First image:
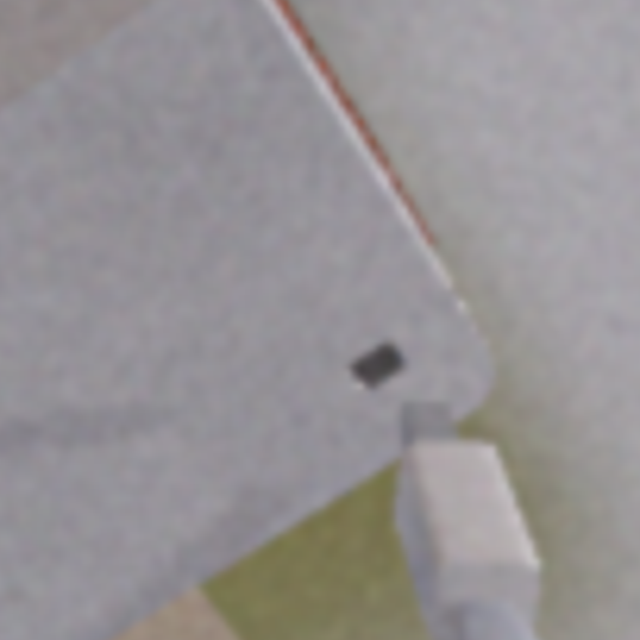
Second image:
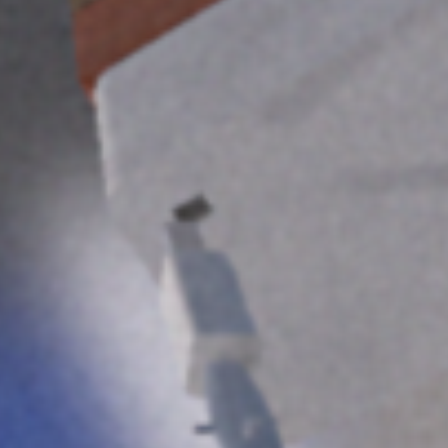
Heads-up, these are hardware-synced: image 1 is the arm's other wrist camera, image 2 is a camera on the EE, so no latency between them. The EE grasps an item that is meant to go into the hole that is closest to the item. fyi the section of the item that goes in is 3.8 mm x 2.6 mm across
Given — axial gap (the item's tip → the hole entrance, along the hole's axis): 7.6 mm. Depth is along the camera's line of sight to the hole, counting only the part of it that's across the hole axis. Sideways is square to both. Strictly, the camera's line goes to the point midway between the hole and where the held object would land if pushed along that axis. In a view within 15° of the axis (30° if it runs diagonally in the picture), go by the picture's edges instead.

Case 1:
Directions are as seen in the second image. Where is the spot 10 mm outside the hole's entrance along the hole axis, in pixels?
(201, 250)

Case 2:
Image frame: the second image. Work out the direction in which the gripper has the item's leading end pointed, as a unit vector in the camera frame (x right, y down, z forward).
[0.00, -0.54, 0.84]

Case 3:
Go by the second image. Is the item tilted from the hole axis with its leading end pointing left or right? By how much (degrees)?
3° left

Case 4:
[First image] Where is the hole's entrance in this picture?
(376, 367)

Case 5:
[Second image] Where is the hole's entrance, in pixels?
(192, 212)

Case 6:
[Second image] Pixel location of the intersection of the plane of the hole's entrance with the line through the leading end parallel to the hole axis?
(173, 203)

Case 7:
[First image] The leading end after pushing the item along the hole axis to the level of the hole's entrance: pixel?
(404, 379)

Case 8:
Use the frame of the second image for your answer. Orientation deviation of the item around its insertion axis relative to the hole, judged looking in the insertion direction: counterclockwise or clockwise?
clockwise

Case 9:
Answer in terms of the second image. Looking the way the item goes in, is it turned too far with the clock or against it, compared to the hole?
With it

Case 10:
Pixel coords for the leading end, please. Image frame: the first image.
(421, 415)

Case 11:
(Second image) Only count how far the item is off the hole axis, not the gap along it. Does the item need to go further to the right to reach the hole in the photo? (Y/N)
Y

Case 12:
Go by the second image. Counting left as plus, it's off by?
2 mm

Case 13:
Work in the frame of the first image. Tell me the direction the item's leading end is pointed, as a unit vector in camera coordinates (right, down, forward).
[0.00, -0.54, 0.84]

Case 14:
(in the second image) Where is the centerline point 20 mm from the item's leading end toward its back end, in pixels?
(205, 312)

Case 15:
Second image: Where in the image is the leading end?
(178, 231)

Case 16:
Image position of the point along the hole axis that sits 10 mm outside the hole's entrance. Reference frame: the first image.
(399, 415)

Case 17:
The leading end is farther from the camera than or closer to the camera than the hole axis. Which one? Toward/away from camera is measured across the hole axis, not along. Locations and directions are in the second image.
closer

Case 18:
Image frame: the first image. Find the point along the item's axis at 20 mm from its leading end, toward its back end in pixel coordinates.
(459, 529)
